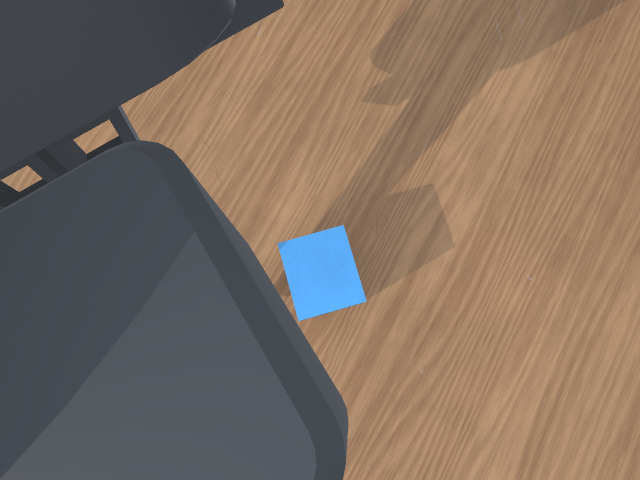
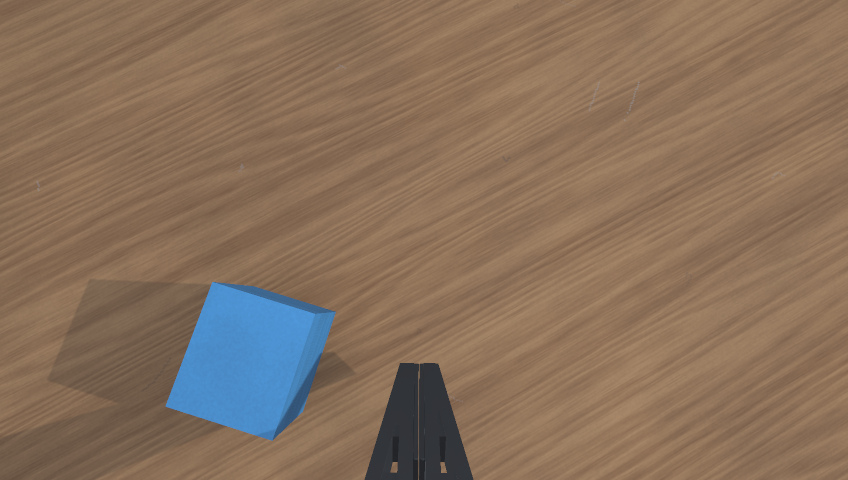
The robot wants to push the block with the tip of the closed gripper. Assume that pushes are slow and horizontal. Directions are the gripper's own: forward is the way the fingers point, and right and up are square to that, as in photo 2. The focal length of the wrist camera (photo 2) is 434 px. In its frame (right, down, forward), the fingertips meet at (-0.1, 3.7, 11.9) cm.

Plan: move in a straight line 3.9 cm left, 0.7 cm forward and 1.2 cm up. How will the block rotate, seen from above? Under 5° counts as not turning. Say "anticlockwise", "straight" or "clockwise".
anticlockwise

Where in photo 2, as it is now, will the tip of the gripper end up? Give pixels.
(280, 321)

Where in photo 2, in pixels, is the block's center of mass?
(261, 352)
